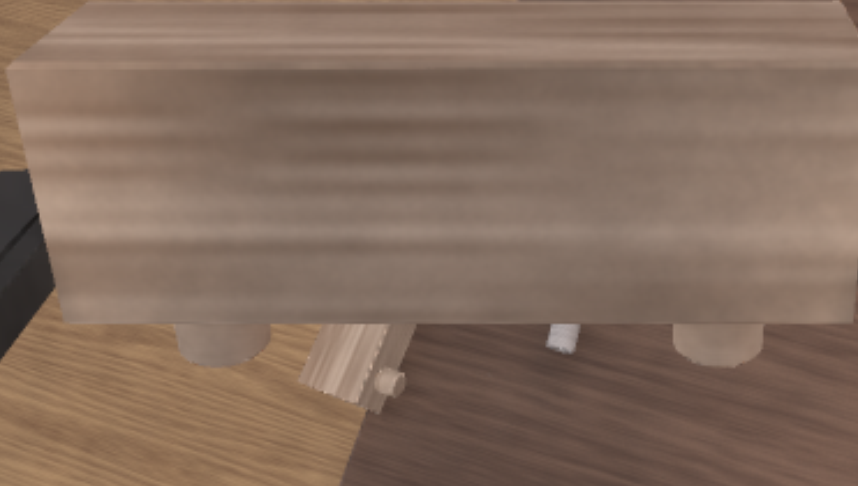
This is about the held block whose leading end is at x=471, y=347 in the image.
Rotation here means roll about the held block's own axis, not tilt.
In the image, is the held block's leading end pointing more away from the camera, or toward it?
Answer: Away

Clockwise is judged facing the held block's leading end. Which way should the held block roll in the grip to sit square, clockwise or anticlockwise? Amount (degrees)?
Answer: 2° clockwise

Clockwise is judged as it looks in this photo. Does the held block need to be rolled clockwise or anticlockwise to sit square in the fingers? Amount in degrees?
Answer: 2° anticlockwise
